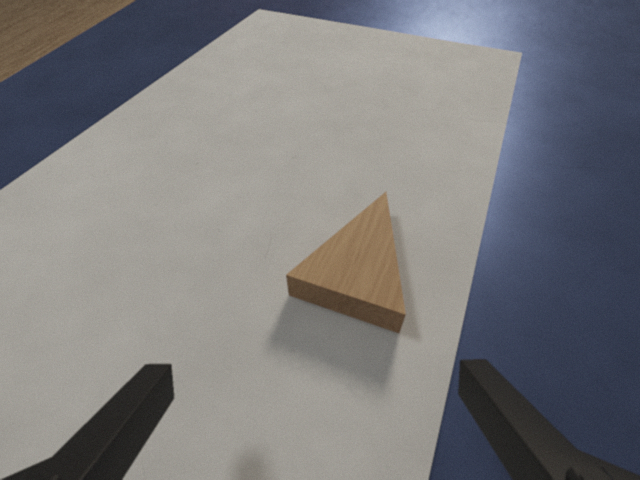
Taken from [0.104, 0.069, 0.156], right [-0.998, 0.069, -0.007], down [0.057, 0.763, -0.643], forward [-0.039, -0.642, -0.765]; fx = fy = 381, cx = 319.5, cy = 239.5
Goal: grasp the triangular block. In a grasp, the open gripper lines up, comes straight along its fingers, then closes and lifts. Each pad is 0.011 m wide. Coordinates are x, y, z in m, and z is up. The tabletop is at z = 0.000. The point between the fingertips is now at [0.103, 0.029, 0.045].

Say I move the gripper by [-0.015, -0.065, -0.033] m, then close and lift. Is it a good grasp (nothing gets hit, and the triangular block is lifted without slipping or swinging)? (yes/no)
yes

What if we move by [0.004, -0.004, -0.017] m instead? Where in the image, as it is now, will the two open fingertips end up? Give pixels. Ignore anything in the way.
[178, 390] and [428, 386]

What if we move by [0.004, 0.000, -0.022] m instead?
[181, 405] and [429, 401]

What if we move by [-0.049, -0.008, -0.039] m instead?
[334, 388] and [549, 385]

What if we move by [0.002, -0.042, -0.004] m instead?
[190, 271] and [414, 268]

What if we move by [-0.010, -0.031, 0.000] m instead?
[219, 289] and [460, 285]

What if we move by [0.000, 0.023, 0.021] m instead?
[123, 455] and [518, 449]
